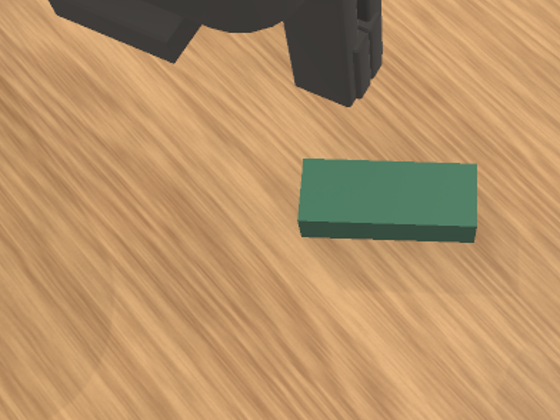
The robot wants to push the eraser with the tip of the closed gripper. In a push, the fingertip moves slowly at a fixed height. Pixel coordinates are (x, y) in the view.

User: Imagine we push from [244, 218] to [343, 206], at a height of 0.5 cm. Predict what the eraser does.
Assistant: It slides along with almost no turn.
